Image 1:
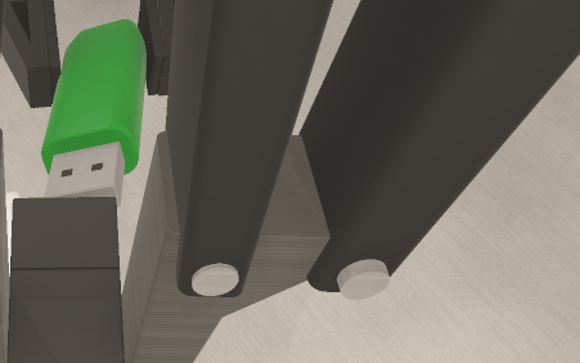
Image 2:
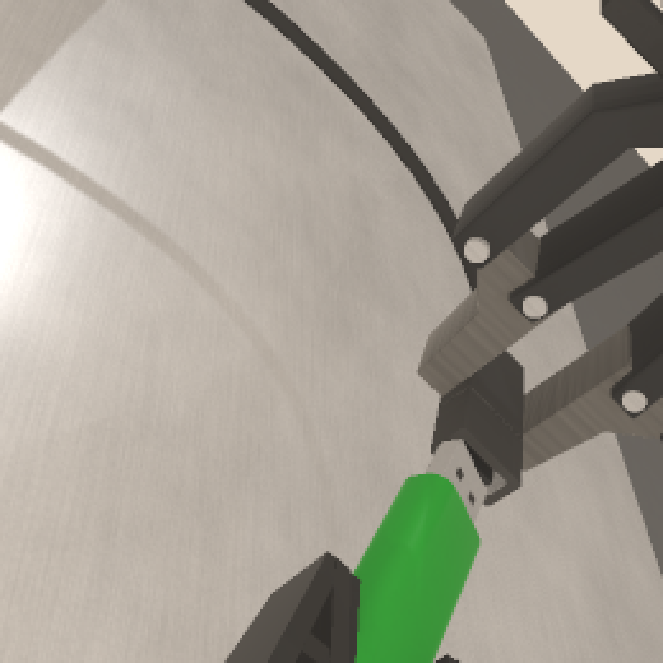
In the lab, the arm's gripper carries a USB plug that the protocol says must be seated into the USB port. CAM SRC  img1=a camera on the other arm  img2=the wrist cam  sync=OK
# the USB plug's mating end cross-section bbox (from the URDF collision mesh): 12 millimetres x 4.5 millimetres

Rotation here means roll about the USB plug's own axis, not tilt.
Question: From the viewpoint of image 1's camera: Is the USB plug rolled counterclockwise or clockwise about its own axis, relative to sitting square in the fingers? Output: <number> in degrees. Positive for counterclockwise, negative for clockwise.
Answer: +15

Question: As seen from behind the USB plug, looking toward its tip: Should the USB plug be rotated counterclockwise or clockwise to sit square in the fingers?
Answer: Counterclockwise

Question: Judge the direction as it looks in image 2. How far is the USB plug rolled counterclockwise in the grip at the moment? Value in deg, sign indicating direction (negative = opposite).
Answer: -15
